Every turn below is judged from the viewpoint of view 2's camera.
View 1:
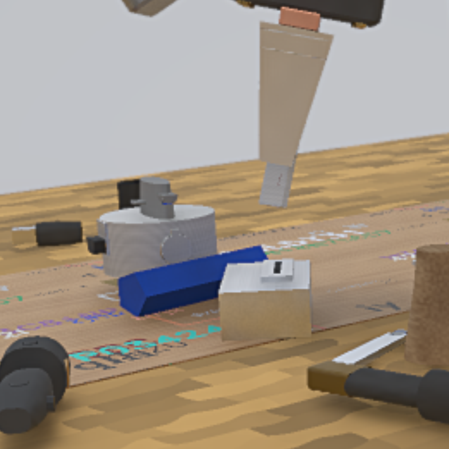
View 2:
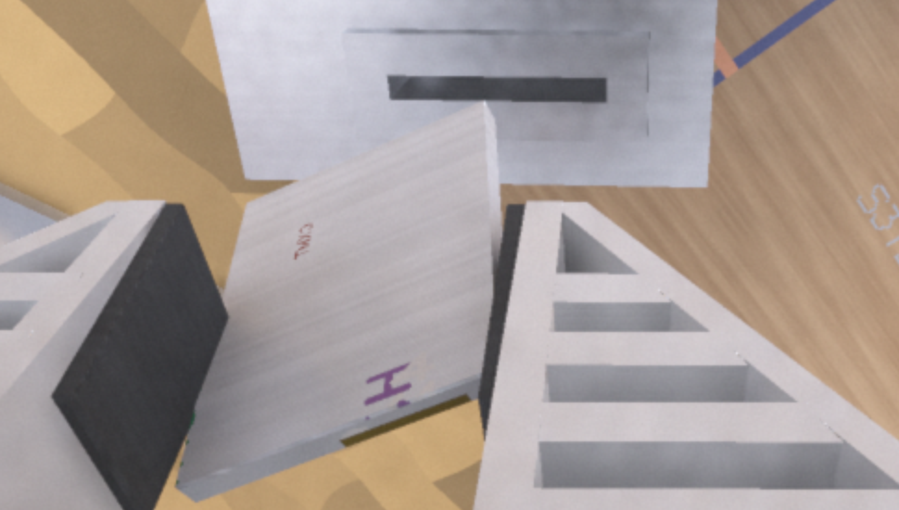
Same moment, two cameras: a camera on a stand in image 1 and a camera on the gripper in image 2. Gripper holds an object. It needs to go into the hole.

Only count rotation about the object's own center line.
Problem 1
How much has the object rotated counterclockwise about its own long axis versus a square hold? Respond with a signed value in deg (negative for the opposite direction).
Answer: 22

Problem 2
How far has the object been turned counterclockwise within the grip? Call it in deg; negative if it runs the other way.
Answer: 22
